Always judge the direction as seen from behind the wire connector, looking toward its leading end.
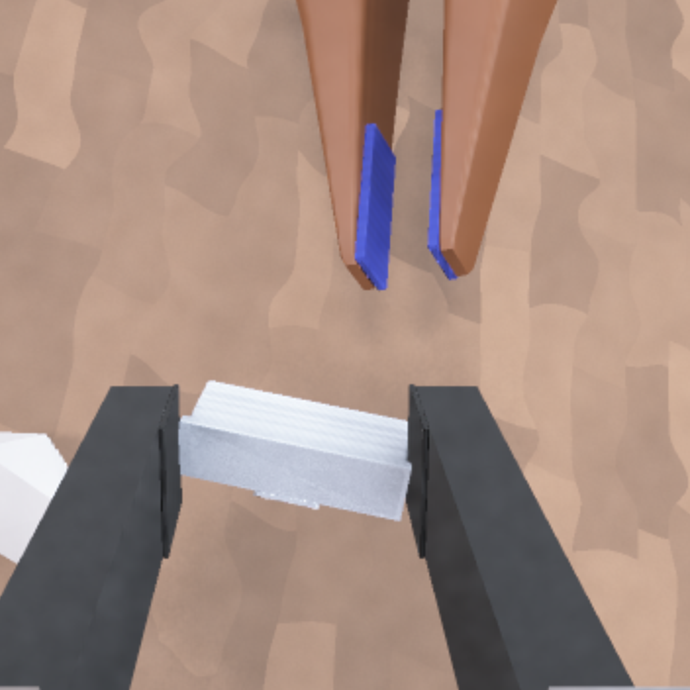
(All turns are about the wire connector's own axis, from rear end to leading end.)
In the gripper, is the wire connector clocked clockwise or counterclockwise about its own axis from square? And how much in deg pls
8° clockwise
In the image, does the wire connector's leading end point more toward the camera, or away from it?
away
